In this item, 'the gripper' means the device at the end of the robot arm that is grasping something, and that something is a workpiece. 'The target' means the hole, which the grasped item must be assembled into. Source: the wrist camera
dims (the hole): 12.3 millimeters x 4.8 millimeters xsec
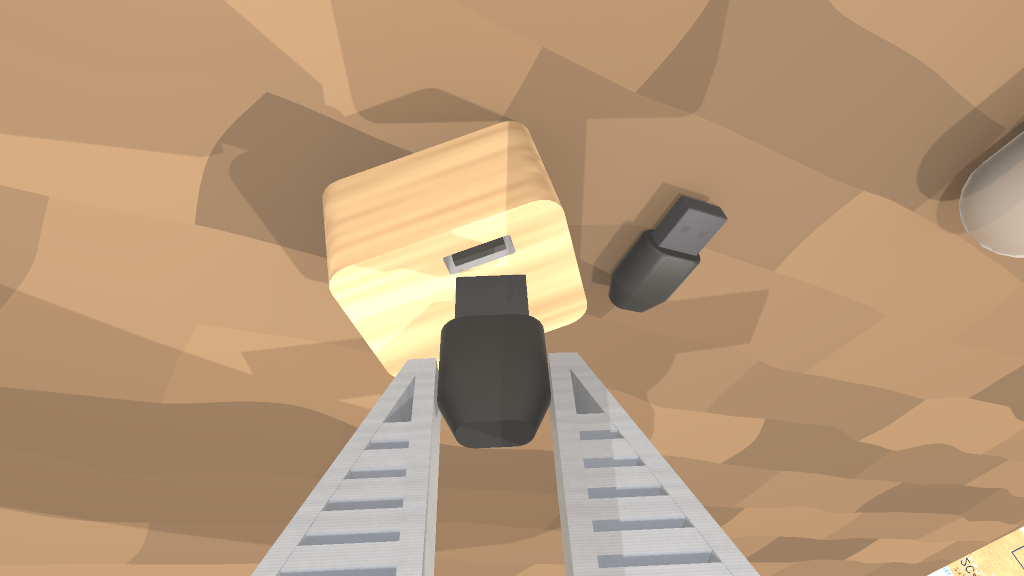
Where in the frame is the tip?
[491, 284]
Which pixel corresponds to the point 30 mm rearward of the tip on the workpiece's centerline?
[494, 423]
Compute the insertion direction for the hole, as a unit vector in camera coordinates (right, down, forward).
[-0.23, -0.72, 0.65]
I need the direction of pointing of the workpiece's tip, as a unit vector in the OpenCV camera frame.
[-0.04, -0.66, 0.75]
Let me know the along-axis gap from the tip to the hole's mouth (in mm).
4.4 mm
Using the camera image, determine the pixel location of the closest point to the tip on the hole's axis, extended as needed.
[484, 273]
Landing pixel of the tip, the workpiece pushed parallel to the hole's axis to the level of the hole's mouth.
[486, 266]
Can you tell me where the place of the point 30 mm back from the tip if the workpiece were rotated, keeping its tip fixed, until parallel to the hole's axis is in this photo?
[535, 432]
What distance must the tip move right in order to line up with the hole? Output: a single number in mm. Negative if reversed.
-0.5
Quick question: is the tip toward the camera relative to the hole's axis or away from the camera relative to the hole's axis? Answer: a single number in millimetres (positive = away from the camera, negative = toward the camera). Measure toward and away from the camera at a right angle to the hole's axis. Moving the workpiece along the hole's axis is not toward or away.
3.3
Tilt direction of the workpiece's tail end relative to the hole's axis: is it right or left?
Left
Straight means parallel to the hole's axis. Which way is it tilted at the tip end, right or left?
right
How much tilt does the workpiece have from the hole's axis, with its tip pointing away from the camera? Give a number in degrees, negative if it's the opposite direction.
8
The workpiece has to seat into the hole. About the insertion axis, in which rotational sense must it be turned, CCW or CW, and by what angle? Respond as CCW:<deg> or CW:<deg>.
CCW:14
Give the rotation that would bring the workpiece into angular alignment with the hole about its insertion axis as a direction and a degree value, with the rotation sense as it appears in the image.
anticlockwise 14 deg
